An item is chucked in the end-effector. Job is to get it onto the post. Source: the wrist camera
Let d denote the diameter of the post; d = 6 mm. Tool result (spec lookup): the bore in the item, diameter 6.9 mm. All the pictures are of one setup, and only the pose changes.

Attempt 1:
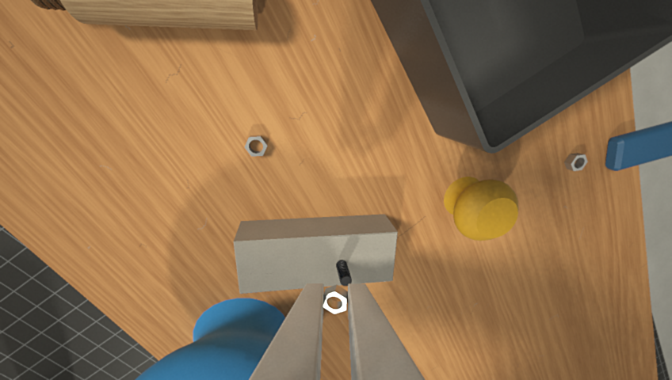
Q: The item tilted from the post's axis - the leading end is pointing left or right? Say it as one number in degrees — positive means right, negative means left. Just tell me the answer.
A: 18

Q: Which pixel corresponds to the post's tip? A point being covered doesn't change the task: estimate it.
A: [346, 281]

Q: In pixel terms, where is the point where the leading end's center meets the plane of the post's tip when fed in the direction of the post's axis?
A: [332, 275]

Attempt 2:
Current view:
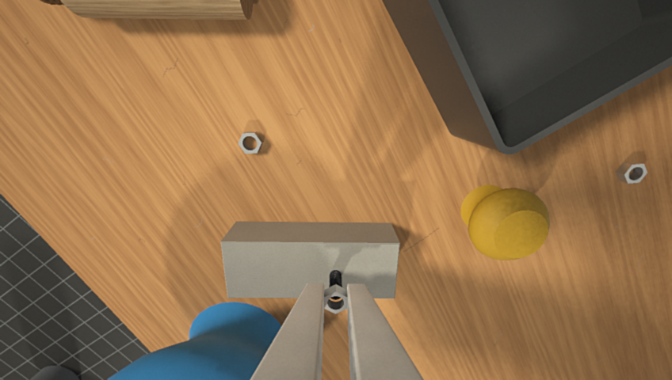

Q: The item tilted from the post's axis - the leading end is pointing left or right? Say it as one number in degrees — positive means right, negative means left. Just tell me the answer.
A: 0

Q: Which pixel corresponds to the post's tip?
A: [335, 294]

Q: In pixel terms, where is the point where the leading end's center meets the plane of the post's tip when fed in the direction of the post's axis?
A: [335, 294]

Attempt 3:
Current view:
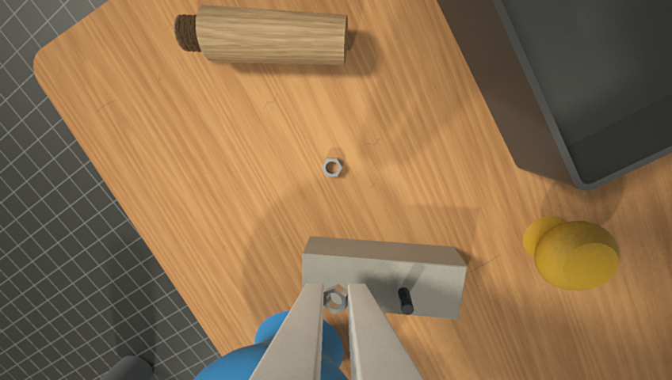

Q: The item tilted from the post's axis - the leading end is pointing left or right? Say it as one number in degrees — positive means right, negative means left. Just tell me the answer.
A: 14

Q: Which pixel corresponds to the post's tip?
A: [407, 310]

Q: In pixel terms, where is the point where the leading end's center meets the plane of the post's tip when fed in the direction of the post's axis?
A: [340, 281]

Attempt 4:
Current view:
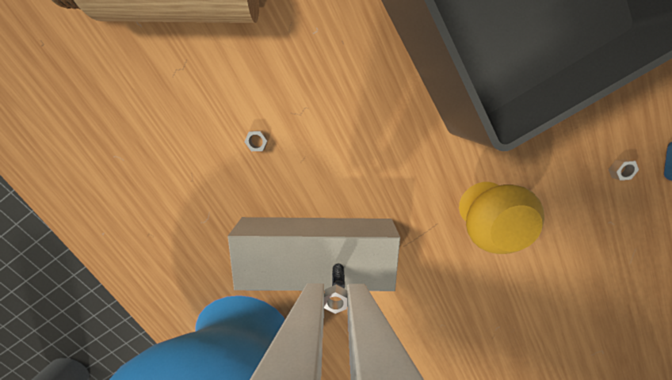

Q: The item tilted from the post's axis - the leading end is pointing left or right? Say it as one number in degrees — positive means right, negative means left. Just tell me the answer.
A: 3

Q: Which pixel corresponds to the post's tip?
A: [338, 286]

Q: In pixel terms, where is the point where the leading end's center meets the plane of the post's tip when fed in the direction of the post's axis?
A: [335, 286]
